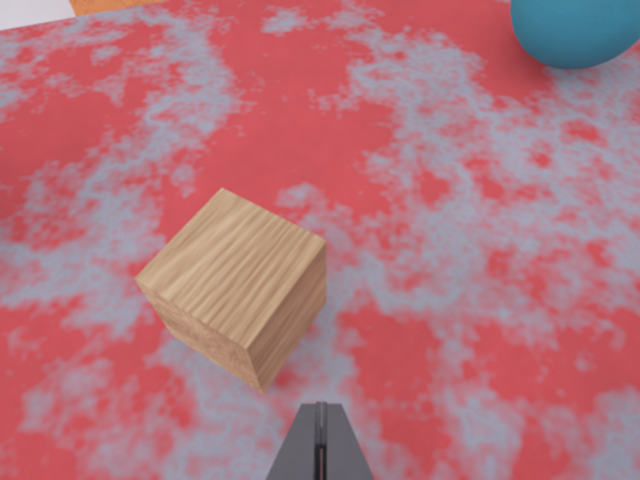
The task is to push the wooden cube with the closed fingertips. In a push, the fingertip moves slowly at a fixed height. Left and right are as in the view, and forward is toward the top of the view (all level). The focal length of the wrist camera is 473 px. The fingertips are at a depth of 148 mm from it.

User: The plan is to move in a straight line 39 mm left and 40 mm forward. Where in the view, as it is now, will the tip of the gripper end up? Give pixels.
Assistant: (215, 305)

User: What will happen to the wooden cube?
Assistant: It slides, and turns clockwise by about 40° (seen from above).

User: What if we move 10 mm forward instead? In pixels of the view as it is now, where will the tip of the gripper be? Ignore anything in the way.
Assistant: (321, 389)
